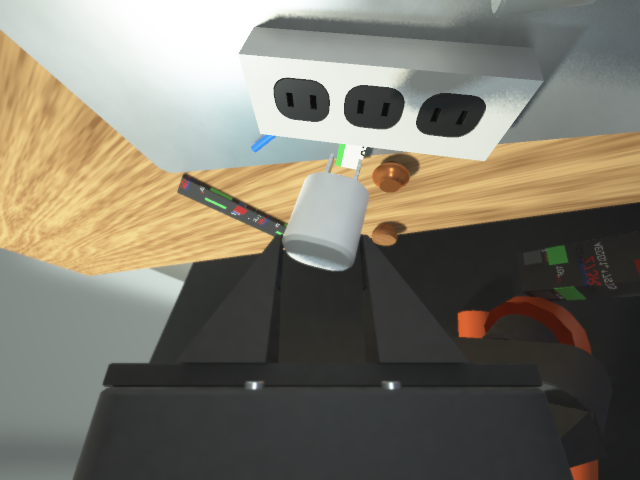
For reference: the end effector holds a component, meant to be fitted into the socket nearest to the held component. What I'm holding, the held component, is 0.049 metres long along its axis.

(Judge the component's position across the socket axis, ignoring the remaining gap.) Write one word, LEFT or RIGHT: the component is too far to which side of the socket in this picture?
LEFT

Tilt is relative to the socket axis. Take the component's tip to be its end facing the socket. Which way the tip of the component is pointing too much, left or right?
It points too much to the right.

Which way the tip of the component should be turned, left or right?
It should be turned to the left.

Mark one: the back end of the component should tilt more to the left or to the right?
right
